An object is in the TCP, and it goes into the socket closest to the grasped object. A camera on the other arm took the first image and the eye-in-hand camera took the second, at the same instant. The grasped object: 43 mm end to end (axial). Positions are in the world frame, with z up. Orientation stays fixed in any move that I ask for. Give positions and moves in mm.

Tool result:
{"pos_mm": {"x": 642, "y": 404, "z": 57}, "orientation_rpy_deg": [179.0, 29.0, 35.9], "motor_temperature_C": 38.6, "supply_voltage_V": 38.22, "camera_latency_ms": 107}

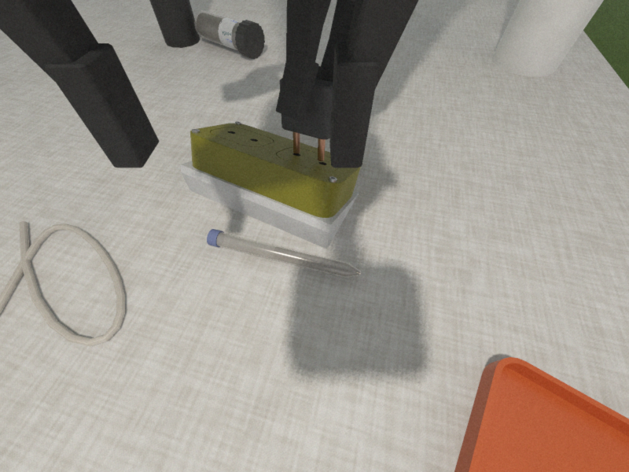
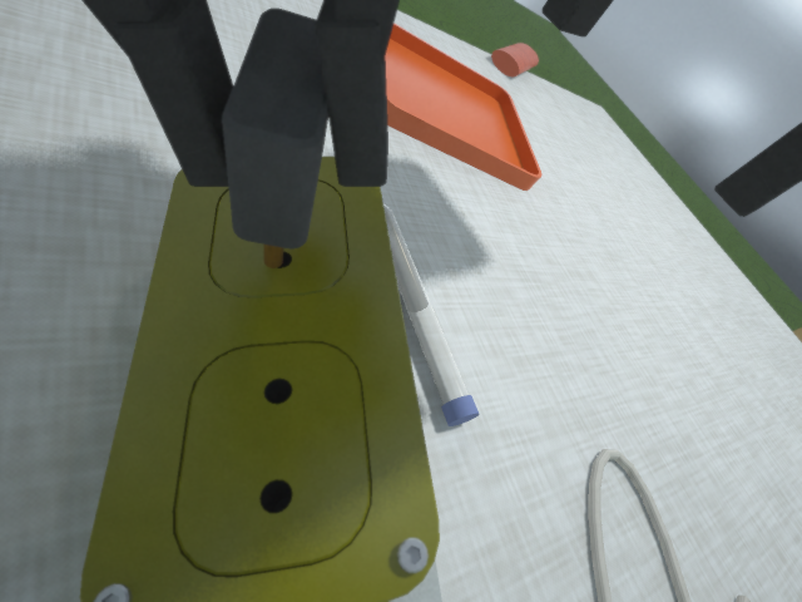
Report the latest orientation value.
[179.0, 29.0, 35.9]
